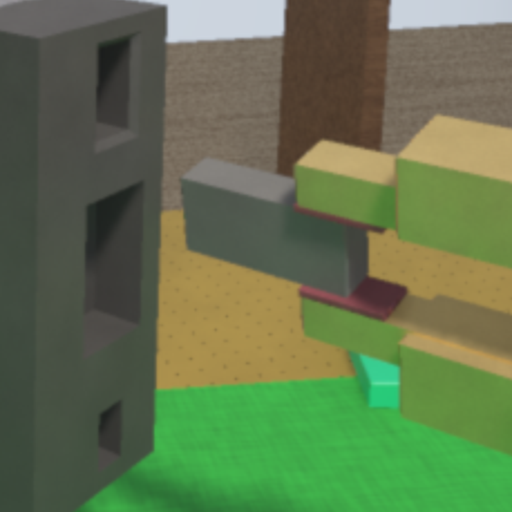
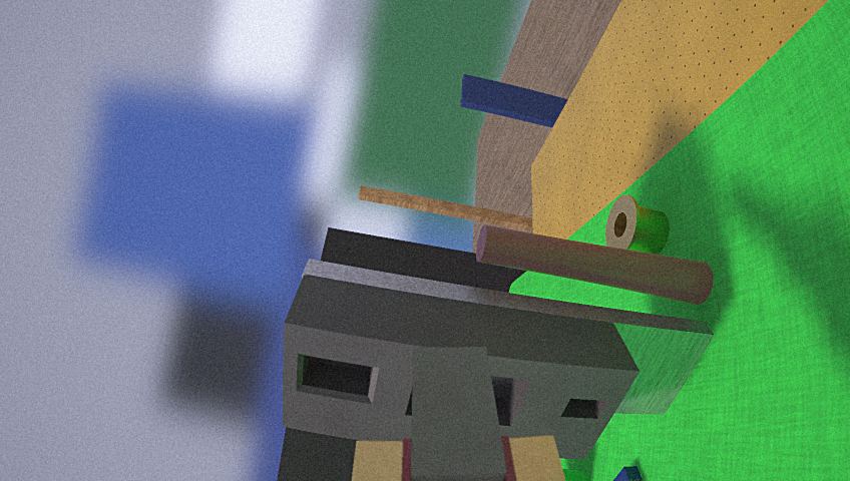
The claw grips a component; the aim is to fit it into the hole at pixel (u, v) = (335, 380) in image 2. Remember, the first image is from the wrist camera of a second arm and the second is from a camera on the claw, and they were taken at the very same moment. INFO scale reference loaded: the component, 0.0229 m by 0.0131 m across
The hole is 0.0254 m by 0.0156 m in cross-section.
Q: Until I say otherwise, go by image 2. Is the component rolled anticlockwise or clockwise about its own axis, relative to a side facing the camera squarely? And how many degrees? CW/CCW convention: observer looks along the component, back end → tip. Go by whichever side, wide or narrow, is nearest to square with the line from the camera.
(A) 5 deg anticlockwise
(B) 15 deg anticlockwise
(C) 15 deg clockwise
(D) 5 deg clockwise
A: D

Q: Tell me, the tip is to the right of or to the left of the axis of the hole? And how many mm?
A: Right, 38.2 mm

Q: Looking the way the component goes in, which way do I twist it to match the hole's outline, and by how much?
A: Clockwise, 12°

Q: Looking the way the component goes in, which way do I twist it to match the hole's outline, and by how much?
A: Clockwise, 12°

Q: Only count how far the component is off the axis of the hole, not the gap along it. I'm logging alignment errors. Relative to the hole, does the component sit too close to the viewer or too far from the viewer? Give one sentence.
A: It sits too close to the viewer.

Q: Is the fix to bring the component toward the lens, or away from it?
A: Away from the lens, 21.7 mm.
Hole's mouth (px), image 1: (118, 91)
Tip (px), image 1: (194, 202)
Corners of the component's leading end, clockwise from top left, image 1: (180, 178), (202, 160), (208, 226), (186, 246)
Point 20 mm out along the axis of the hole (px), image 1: (182, 105)
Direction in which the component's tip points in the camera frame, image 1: [-0.79, -0.12, 0.60]
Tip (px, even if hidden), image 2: (449, 361)
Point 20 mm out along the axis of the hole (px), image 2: (327, 420)
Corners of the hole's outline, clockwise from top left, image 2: (302, 358), (372, 370), (367, 399), (301, 388)
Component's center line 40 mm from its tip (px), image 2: (455, 460)
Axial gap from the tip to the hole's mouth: 9.1 mm
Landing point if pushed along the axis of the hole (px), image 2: (447, 343)
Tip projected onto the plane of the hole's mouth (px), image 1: (167, 195)
